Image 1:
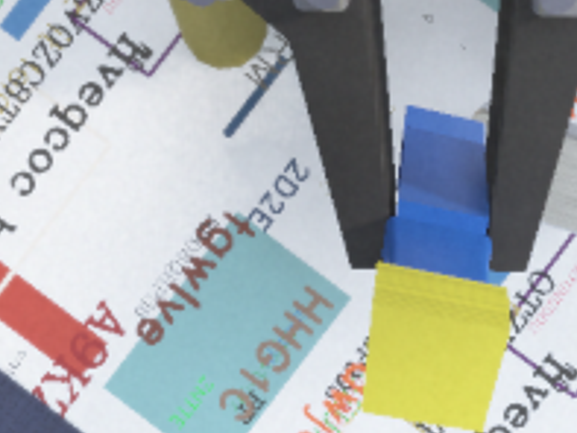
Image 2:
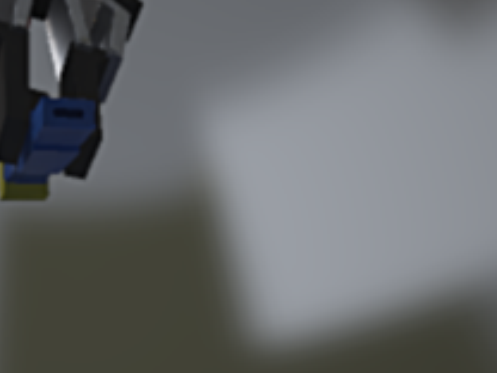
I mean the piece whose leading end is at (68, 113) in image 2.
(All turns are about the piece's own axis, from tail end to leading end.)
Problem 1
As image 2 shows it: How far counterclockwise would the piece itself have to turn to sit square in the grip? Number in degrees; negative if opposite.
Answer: -10
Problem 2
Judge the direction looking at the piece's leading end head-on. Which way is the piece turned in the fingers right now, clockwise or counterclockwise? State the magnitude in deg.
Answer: Counterclockwise, 10°
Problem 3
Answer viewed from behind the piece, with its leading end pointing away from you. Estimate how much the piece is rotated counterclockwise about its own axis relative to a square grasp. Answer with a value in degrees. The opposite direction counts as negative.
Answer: -10
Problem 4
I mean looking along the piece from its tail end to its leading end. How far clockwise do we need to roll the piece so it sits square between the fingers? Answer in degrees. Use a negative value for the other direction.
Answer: -10
